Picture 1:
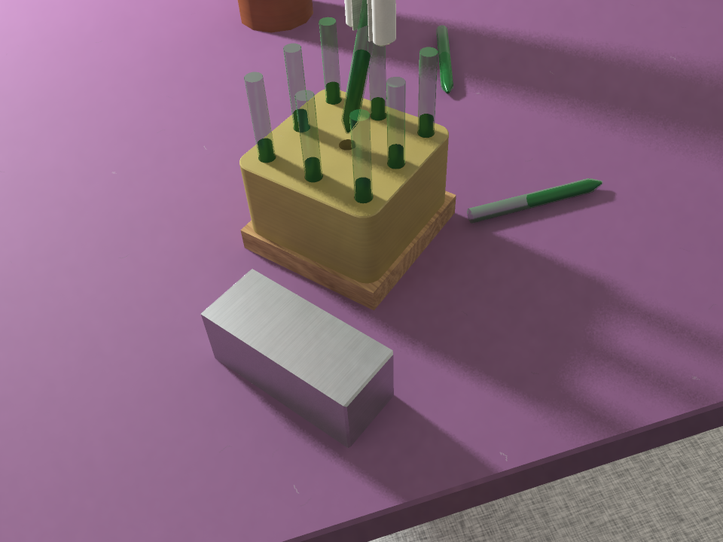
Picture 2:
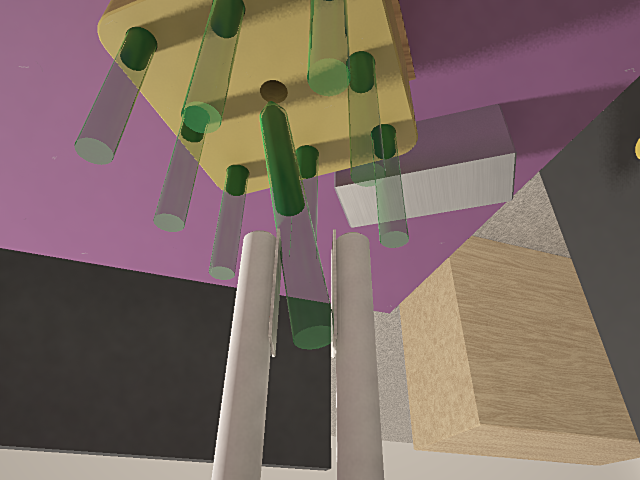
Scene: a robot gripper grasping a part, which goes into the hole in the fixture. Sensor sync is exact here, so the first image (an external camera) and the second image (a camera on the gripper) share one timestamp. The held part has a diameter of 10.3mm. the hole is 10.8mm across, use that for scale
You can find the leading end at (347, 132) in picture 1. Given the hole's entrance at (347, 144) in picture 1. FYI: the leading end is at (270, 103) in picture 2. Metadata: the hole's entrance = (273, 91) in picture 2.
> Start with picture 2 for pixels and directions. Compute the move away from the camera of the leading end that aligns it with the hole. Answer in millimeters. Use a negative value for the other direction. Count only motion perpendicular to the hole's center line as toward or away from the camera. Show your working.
Picture 2: leading end at (270, 103), hole at (273, 91)
Picture 1: leading end at (347, 132), hole at (347, 144)
Let g be the gap along the axis, d the offset away from picture 2's camera, and s the offset to the right in picture 2
s ≈ -0.6 mm
In picture 2 it looks 4.4 mm out along the axis: 0.6 g + 0.8 d = 4.4
In picture 1 it looks 7.3 mm out along the axis: 0.8 g - 0.23 d - 0.56 s = 7.3
Solving: g = 8.5 mm, d = -0.8 mm
Final answer: 0.8
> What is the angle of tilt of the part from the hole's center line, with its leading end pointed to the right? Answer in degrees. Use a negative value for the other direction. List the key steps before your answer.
Leading end at (270, 103)
50 mm back along its center line: (287, 192)
If it were straight, that would be at (259, 206)
The difference has a component of 26.4 px to the right
At about 3.26 px/mm, that's 26.4 / 3.26 = 8.1 mm
Its tail end leans asin(8.1 / 50) = 9° that way, so its leading end points to the left
Final answer: -9
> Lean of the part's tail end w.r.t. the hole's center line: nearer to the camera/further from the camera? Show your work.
Leading end at (270, 103)
50 mm back along its center line: (287, 192)
If it were straight, that would be at (259, 206)
The difference has a component of 14.9 px nearer to the camera
At about 2.1 px/mm, that's 14.9 / 2.1 = 7.1 mm
Its tail end leans asin(7.1 / 50) = 8° that way, so its leading end points further from the camera
Final answer: Nearer
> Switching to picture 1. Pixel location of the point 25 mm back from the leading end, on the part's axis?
(353, 99)
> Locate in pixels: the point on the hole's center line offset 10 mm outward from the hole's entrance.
(346, 131)
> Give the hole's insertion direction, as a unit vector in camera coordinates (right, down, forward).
[0.04, 0.68, 0.74]
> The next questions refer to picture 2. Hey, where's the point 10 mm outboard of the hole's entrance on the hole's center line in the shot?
(272, 108)
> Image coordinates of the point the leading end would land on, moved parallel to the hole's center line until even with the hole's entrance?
(272, 89)
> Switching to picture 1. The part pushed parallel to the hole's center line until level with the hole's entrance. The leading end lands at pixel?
(348, 143)
